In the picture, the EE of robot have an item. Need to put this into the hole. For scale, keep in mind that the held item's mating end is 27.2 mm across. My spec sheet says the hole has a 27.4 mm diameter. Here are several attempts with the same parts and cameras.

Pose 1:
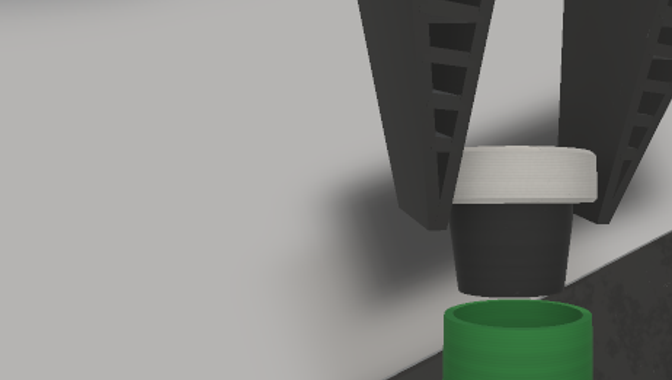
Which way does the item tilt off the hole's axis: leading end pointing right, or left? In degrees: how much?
1° right

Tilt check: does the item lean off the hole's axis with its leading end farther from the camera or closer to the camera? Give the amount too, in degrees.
0°

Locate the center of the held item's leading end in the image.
[511, 288]

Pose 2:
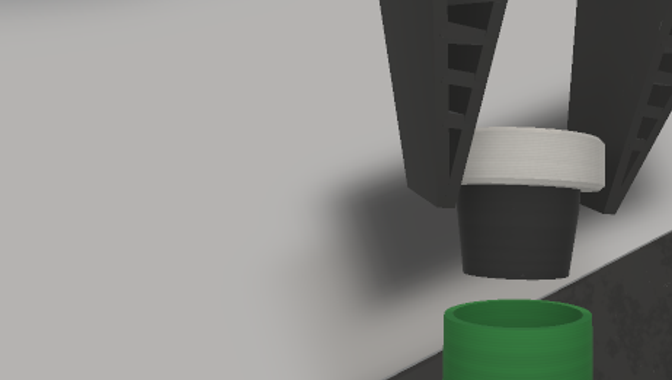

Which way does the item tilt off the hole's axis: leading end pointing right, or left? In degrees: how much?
1° left

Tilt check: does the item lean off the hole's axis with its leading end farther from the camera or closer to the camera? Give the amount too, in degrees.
2° closer

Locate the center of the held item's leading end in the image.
[515, 273]

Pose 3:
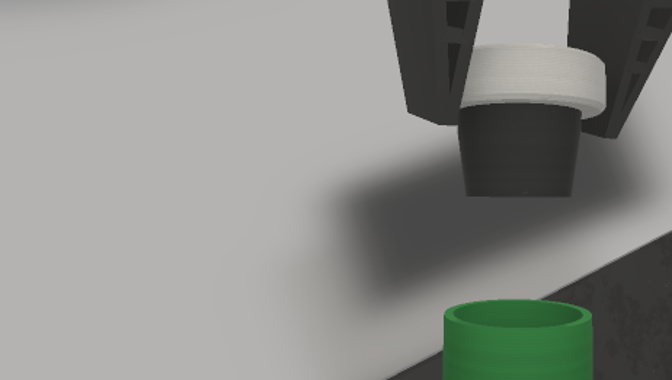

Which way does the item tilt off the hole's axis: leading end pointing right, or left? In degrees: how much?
0°

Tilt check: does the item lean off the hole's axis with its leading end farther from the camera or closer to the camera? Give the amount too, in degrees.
0°

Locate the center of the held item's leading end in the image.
[518, 197]

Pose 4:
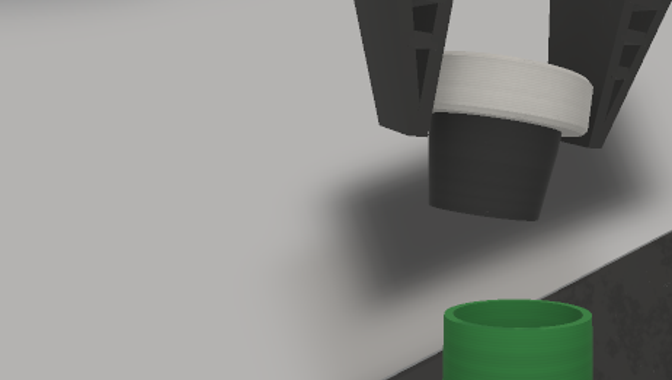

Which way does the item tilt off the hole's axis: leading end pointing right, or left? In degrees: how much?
8° left

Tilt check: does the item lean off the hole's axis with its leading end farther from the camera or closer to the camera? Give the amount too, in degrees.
2° farther

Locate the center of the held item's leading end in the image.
[483, 211]

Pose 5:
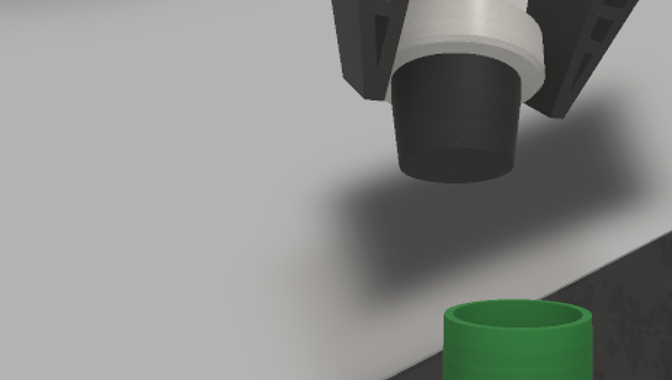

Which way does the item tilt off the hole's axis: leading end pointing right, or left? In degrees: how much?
2° right

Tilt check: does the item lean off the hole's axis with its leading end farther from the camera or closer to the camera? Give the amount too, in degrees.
15° closer

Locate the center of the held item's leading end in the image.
[457, 167]

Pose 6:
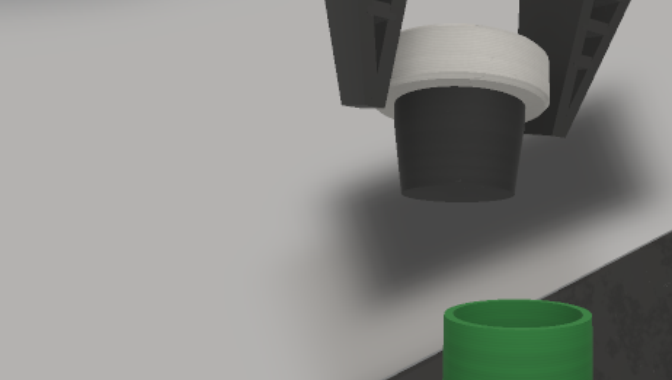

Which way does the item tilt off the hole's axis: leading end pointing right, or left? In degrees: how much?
0°

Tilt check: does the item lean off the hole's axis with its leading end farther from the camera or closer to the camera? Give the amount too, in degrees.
8° closer

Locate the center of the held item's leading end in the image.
[458, 194]

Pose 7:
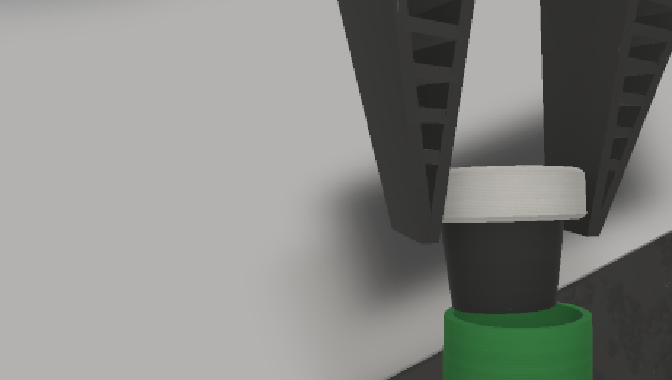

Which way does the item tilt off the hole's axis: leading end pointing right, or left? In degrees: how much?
2° right

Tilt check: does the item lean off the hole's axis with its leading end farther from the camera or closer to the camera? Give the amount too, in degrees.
1° closer

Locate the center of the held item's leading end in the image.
[504, 304]

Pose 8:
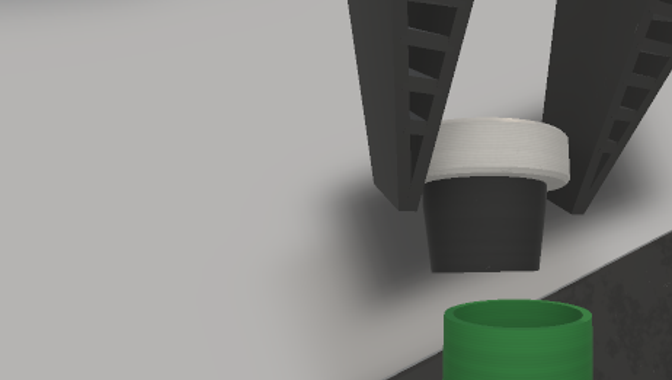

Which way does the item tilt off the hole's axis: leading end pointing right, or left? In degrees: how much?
1° right

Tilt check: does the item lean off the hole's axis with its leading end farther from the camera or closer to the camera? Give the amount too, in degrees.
7° closer

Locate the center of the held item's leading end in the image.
[485, 272]
